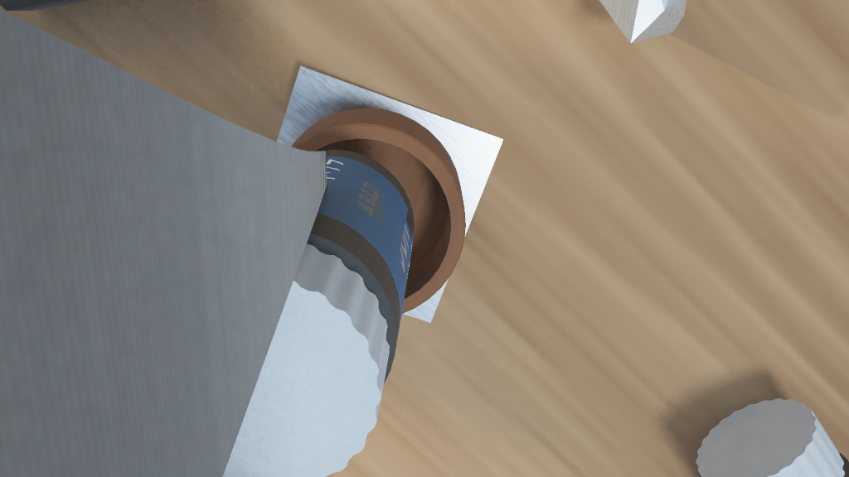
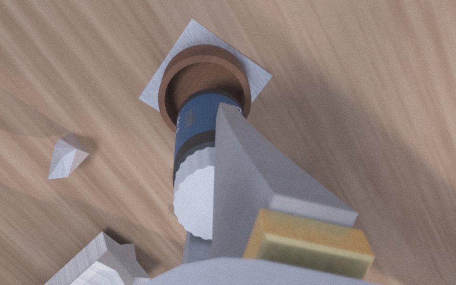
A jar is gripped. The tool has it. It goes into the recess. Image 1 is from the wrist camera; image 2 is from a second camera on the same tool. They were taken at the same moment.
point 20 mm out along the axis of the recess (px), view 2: (204, 118)
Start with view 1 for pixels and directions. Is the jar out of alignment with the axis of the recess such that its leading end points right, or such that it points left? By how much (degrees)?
right, 2 deg
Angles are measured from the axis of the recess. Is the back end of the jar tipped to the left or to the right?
left
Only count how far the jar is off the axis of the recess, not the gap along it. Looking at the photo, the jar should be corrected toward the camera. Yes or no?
No
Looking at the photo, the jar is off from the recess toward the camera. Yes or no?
Yes
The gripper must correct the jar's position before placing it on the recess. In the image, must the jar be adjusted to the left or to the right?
To the right
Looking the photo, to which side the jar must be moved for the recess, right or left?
Right
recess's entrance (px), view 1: (362, 226)
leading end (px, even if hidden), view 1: (338, 222)
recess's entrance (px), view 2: (204, 101)
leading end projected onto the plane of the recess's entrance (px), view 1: (343, 208)
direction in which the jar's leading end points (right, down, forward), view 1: [0.03, -0.30, 0.95]
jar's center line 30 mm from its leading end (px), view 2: (213, 151)
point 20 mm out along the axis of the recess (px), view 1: (354, 260)
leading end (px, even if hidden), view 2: (210, 118)
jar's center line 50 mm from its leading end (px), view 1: (285, 333)
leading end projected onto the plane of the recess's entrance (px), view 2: (210, 110)
